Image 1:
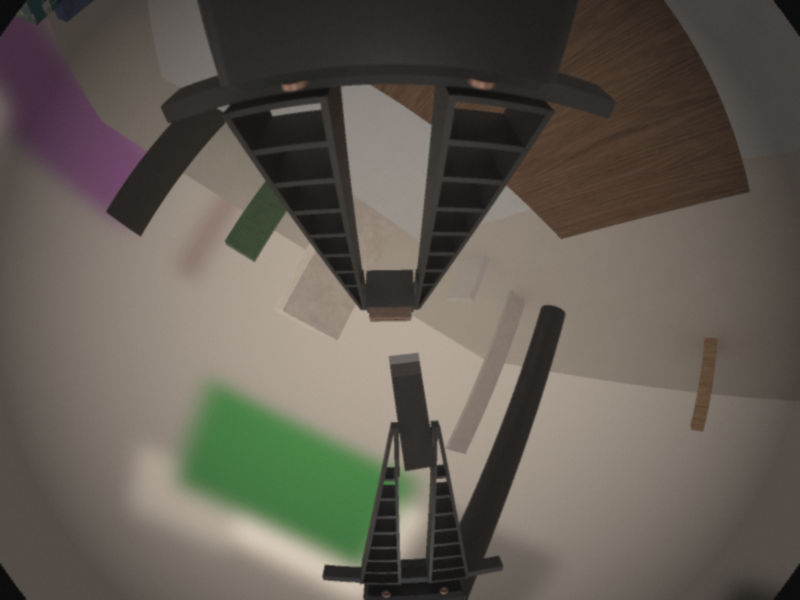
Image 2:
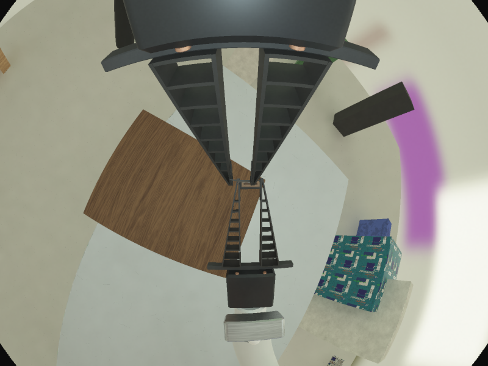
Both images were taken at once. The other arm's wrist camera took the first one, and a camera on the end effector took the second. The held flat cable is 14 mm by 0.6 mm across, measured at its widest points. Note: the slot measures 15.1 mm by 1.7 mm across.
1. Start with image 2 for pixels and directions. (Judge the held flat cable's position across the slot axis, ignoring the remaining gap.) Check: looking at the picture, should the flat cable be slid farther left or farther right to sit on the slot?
Farther right

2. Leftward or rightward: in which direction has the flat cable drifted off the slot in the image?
Leftward

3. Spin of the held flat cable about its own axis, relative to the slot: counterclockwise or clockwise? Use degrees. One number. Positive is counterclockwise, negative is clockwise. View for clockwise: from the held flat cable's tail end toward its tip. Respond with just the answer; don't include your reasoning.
-4

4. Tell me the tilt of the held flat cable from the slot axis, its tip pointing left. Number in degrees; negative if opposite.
-6

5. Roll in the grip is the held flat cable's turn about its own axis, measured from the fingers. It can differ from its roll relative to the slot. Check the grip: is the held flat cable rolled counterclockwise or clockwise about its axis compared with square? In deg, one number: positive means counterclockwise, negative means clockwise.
-4
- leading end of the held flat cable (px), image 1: [403, 354]
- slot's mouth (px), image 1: [390, 319]
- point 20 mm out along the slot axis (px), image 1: [391, 361]
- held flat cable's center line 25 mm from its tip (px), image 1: [411, 408]
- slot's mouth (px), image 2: [250, 183]
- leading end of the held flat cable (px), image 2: [245, 182]
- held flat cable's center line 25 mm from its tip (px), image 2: [243, 181]
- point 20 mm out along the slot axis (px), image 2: [251, 182]
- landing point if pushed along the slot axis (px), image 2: [245, 183]
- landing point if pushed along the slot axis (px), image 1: [402, 319]

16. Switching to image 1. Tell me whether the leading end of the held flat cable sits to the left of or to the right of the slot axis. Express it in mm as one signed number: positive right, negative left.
+5.7
